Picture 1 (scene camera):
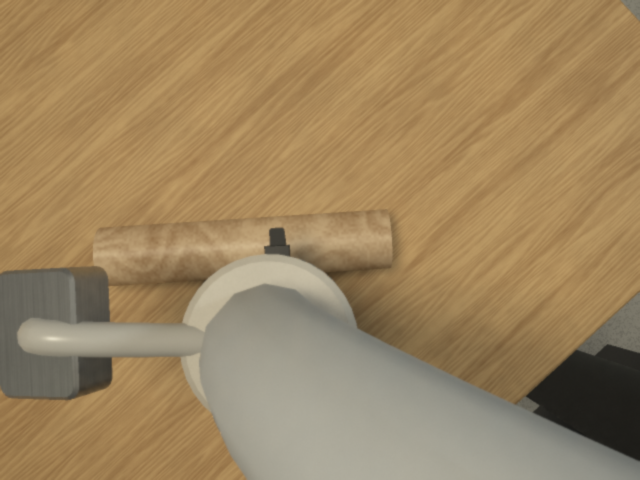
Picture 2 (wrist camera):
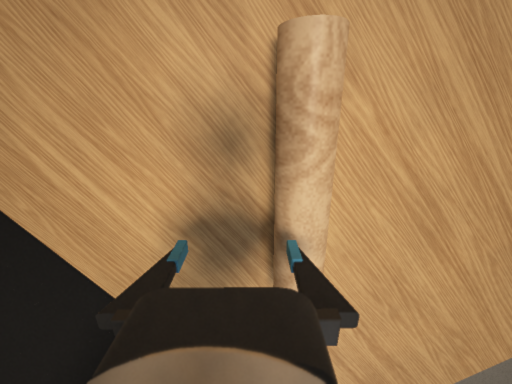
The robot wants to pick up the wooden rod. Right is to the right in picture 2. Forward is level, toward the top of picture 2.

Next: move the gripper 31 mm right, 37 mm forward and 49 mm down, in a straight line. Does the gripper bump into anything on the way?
Yes

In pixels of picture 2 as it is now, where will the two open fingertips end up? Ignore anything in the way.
(241, 168) and (321, 168)

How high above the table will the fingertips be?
5 mm

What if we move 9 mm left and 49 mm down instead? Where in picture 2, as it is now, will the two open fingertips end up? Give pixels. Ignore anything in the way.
(192, 212) and (267, 212)

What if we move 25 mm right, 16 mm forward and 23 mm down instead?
(230, 207) and (319, 207)
